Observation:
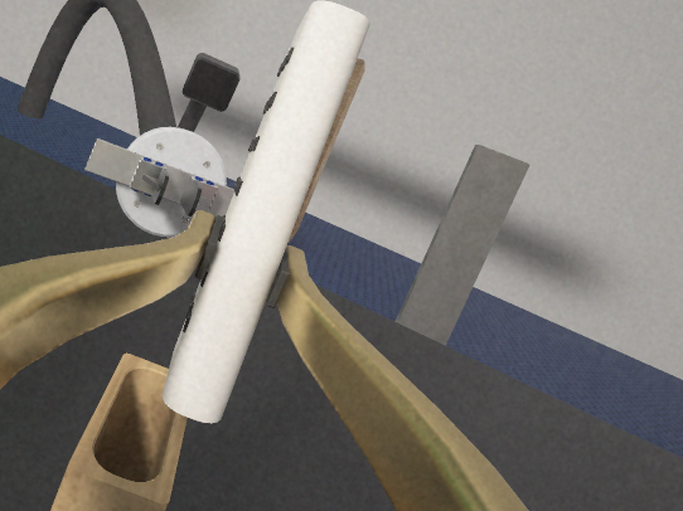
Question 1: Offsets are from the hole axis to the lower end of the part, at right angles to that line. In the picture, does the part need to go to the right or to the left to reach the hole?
It needs to go to the left.
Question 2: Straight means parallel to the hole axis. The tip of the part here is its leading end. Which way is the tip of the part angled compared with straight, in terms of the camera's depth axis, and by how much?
Toward the camera, 8°
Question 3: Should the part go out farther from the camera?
No
